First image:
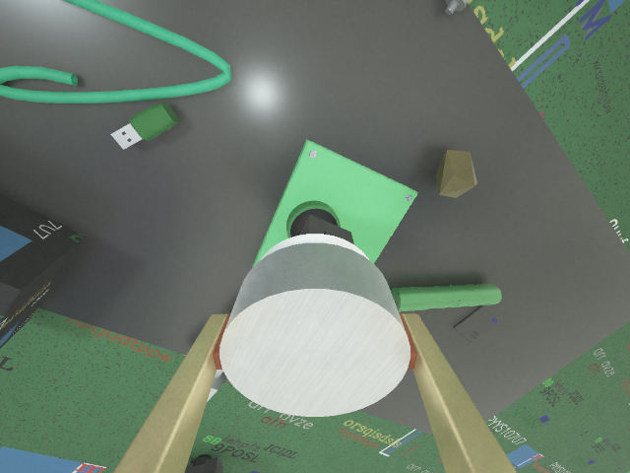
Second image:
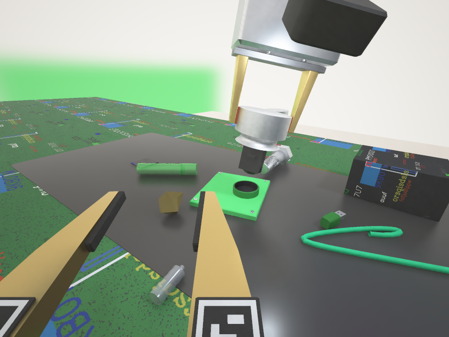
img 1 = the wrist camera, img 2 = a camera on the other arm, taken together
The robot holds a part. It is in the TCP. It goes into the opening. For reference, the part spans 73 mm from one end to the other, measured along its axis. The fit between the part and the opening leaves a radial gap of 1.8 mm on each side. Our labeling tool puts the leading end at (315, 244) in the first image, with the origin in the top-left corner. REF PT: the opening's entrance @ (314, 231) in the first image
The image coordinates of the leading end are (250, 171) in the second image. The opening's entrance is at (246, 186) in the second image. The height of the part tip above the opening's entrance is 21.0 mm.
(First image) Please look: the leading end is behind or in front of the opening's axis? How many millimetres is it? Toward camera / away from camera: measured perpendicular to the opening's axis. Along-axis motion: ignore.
In front, 3.3 mm
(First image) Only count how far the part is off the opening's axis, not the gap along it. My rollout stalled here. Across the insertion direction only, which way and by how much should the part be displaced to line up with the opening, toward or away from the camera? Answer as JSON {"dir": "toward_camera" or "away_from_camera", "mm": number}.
{"dir": "away_from_camera", "mm": 3.3}
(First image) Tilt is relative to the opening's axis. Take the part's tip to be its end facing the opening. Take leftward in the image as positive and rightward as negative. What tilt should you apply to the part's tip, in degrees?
9°
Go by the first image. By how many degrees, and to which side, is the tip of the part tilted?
9° to the right
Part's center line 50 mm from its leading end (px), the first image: (315, 310)
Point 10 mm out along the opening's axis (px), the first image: (317, 238)
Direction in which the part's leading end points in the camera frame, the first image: [0.00, -0.47, 0.88]
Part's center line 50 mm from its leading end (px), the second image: (260, 131)
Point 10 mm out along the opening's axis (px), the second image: (246, 179)
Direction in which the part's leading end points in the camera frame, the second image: [-0.18, 0.91, 0.38]
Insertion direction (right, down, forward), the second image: [-0.02, 0.92, 0.40]
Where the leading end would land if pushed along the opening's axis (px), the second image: (248, 187)
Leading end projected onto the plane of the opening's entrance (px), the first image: (309, 227)
